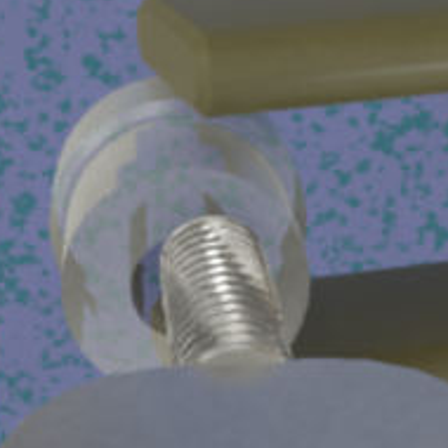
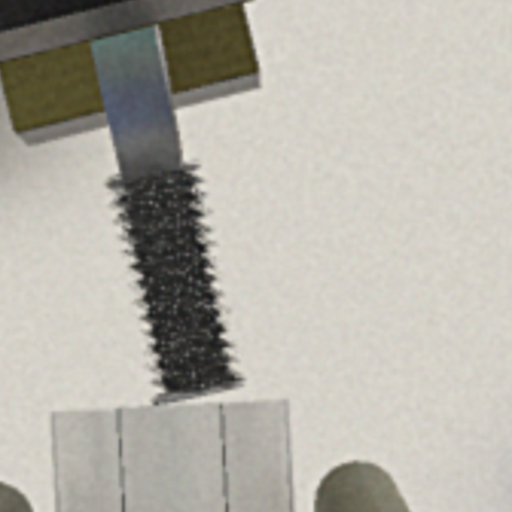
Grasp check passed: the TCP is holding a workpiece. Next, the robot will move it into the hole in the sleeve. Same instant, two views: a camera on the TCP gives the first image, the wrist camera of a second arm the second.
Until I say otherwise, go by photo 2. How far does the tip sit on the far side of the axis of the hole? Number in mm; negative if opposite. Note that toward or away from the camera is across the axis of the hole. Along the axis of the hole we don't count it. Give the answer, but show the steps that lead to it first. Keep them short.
Photo 2: tip at (200, 395), hole at (169, 405)
Photo 1: tip at (211, 260), hole at (185, 288)
Let g be the gap along the axis, d the offset away from photo 2's camera, and s the offset to the right in photo 2
s ≈ 2.4 mm
In photo 2 it looks 0.7 mm out along the axis: 1.0 g + 0.01 d = 0.7
In photo 1 it looks 2.2 mm across the axis (right is positive): -1.0 d + 0.08 s = 2.2
Solving: g = 0.7 mm, d = -2.0 mm
So: -2.0
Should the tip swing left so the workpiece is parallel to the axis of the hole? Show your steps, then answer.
Tip at (200, 395)
20 mm back along its center line: (146, 141)
If it were straight, that would be at (186, 137)
The difference has a component of 40.3 px left
At about 12.94 px/mm, that's 40.3 / 12.94 = 3.1 mm
Its tail end leans asin(3.1 / 20) = 9° that way, so its tip points right
So: yes
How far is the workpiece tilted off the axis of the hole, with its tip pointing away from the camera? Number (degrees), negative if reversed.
2
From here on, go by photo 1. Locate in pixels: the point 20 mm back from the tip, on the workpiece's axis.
(242, 416)
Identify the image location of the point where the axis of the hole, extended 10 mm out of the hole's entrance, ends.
(191, 341)
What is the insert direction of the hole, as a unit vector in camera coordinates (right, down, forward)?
[0.01, -0.44, 0.90]
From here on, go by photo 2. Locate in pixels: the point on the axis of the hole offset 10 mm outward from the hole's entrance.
(163, 278)
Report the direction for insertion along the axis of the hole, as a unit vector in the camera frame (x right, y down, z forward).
[0.05, 1.00, 0.01]
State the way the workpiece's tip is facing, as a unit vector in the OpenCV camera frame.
[0.21, 0.98, 0.05]
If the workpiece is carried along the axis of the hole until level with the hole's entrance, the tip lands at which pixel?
(200, 403)
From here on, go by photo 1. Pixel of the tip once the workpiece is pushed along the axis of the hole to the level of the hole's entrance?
(210, 257)
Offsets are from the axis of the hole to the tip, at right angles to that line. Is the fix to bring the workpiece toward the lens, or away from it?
Away from the lens, 2.2 mm.
